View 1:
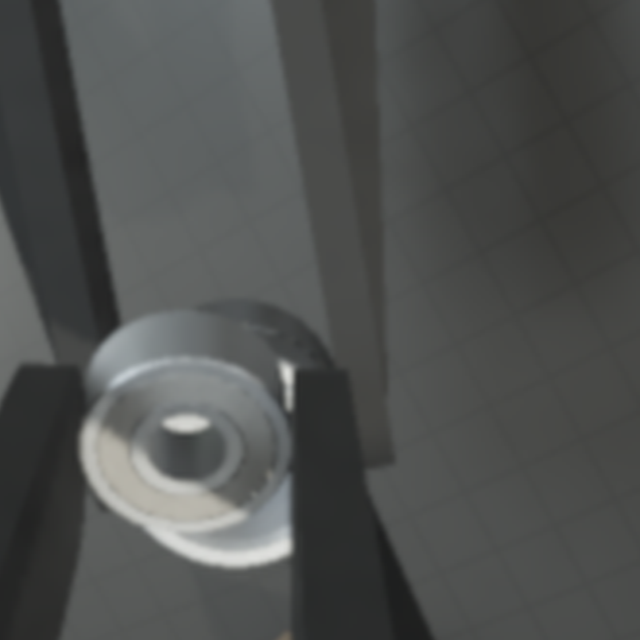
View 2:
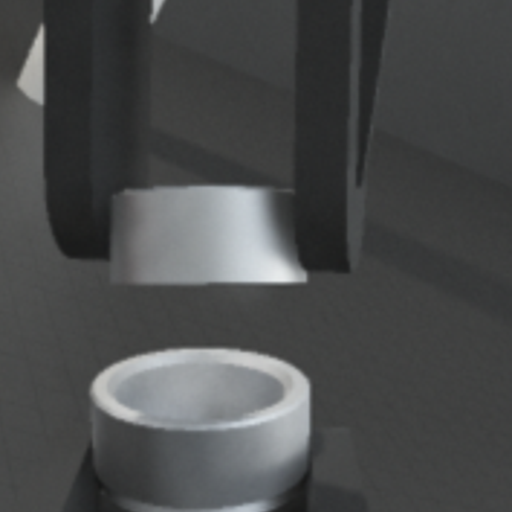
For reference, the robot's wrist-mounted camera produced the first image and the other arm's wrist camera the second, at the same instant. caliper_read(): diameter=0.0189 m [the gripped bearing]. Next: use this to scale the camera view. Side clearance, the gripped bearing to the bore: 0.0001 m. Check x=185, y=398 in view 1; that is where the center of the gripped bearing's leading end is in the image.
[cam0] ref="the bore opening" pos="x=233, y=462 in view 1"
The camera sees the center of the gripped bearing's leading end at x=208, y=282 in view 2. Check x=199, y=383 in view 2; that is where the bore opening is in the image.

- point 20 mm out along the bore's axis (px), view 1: x=228, y=536
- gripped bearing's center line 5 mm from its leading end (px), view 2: x=208, y=230
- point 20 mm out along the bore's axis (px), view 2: x=197, y=207
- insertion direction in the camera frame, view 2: [0.00, 0.98, 0.18]
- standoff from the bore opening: 15.1 mm
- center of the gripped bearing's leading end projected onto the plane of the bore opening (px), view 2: x=211, y=427
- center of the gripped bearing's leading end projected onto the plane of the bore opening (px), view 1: x=194, y=353
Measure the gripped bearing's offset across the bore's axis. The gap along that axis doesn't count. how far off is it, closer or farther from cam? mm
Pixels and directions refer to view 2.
closer, 12.5 mm
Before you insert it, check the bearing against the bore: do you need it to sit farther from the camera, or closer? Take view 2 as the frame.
Farther
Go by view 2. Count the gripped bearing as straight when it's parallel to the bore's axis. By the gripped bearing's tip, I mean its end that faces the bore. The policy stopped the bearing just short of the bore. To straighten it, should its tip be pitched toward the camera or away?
Its tip should be pitched away from the camera.
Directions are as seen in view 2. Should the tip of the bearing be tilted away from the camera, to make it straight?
Yes
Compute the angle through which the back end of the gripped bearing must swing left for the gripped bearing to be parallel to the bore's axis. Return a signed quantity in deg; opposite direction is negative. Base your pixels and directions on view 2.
0
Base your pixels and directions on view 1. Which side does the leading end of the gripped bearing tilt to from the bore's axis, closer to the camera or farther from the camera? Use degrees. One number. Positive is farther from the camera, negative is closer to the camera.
-15
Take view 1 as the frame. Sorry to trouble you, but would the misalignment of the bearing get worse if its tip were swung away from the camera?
No
